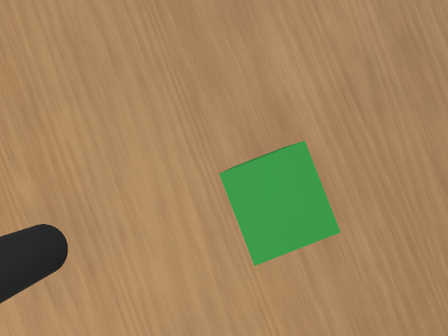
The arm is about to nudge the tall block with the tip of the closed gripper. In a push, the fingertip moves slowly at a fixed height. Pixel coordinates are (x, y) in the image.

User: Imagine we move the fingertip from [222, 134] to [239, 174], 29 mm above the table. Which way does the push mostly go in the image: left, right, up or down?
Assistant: down

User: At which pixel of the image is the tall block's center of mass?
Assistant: [272, 190]

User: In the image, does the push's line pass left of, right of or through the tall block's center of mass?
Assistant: Left of it

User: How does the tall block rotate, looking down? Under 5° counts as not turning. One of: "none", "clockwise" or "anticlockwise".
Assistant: anticlockwise
